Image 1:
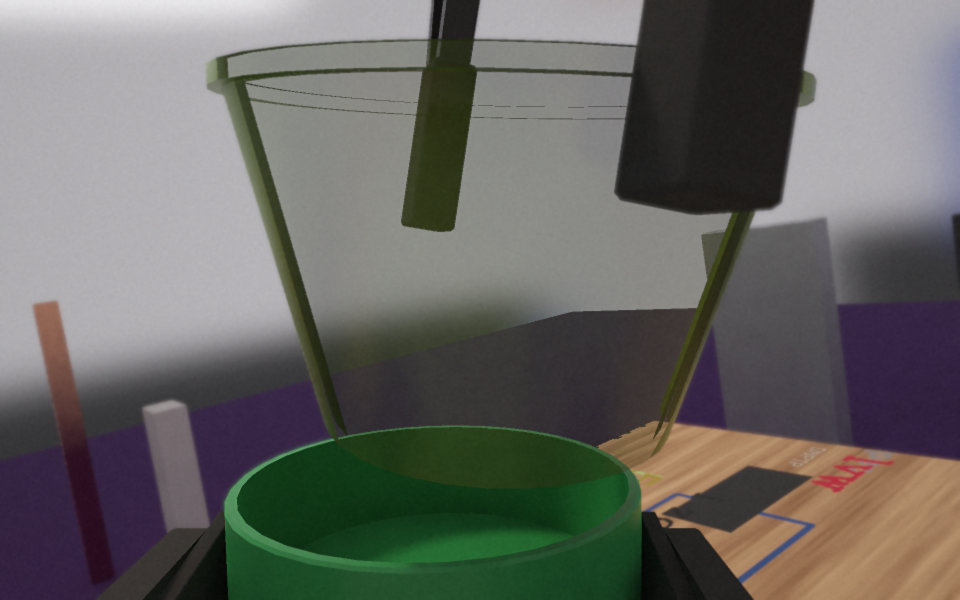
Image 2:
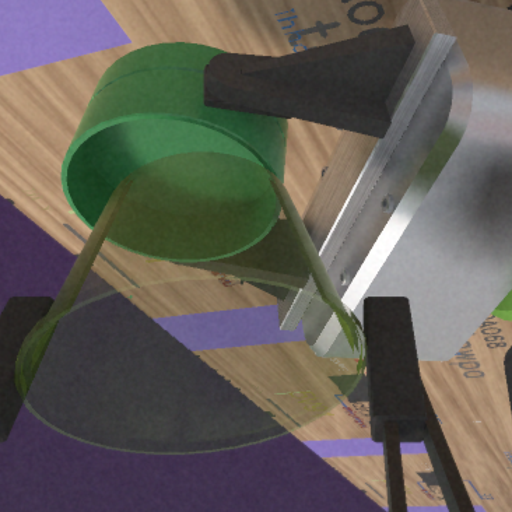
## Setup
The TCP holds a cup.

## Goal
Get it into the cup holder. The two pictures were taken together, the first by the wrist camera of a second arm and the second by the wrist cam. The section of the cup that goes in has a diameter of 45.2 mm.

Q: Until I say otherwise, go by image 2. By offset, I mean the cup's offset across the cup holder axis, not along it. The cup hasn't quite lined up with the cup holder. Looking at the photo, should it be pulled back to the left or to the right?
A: It should be pulled back to the left.
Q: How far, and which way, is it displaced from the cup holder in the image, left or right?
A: 8 mm right
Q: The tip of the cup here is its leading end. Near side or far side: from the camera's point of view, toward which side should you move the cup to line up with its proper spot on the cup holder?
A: Far side
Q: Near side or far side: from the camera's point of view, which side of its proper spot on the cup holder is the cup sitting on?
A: Near side
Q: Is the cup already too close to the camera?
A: Yes
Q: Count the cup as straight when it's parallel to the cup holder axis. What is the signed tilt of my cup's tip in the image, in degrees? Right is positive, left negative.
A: -8°
